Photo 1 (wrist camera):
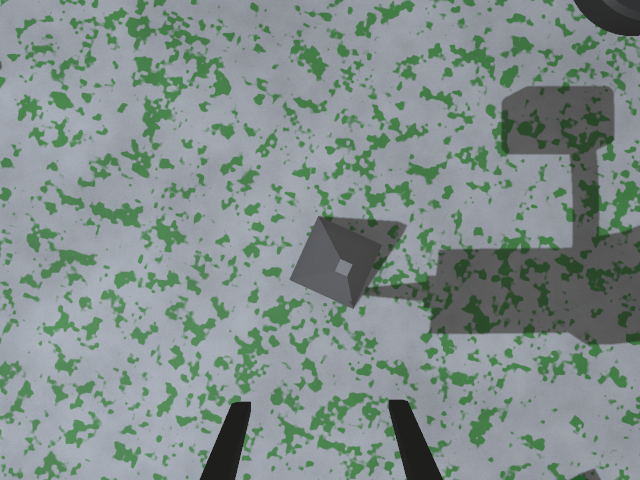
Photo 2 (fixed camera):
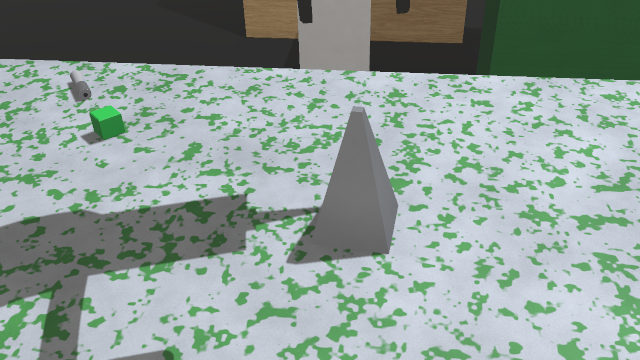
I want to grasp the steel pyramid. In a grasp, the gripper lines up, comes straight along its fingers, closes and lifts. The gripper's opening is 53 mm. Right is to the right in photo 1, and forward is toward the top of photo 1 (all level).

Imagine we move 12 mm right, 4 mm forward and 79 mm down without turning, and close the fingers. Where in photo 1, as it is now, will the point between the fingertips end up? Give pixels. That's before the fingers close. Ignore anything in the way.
(339, 344)

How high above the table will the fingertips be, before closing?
37 mm

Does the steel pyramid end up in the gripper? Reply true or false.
false

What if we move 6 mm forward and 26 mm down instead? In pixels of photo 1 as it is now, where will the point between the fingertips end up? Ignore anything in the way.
(319, 368)

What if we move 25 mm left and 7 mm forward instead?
(256, 386)
